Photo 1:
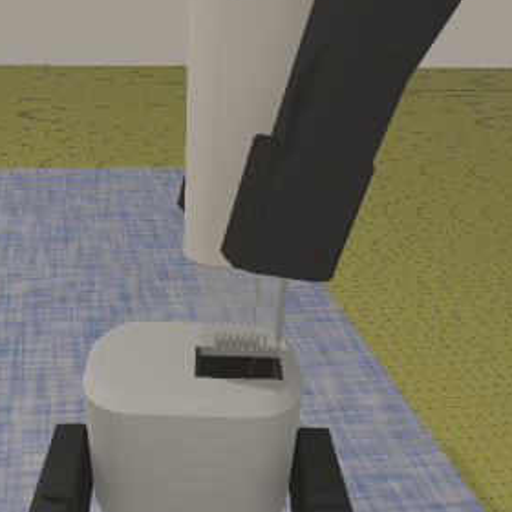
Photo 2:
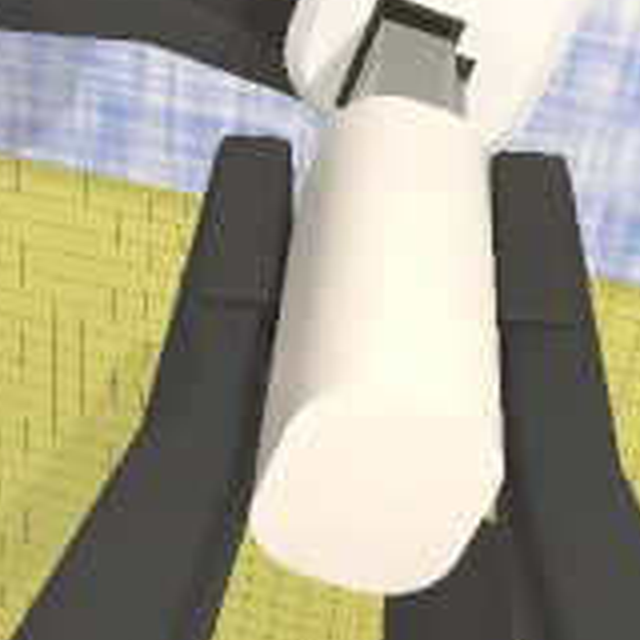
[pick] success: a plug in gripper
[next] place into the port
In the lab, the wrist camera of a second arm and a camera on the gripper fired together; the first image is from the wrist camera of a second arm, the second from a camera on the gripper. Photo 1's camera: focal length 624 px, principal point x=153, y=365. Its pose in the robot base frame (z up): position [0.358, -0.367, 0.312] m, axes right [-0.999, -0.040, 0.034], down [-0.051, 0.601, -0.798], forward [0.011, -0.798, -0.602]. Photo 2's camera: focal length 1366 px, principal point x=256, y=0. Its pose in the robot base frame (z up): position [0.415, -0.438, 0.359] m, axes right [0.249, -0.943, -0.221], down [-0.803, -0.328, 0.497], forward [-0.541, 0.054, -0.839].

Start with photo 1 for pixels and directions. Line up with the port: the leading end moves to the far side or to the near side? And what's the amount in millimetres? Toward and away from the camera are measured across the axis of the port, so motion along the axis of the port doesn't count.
0.1 mm to the near side
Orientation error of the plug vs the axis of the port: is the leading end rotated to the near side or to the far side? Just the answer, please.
near side
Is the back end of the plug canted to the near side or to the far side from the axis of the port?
far side
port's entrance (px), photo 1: x=237, y=362
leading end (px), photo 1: x=238, y=346
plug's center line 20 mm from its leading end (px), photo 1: x=247, y=217
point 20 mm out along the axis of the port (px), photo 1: x=246, y=243
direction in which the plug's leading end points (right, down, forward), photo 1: [0.01, 0.85, 0.52]
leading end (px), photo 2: x=395, y=81
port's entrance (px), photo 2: x=398, y=65
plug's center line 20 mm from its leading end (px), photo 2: x=388, y=223
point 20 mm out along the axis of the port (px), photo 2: x=370, y=191
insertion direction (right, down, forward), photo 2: [0.20, -0.45, 0.87]
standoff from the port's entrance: 3.0 mm
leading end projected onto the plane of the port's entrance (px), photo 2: x=399, y=65
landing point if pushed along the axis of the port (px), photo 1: x=237, y=362
